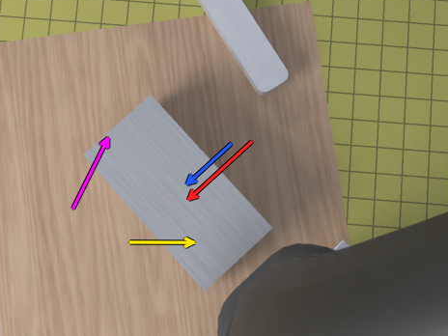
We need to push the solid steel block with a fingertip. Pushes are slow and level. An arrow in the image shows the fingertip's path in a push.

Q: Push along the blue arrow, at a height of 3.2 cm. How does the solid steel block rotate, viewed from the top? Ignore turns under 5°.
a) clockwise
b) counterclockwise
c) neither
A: c
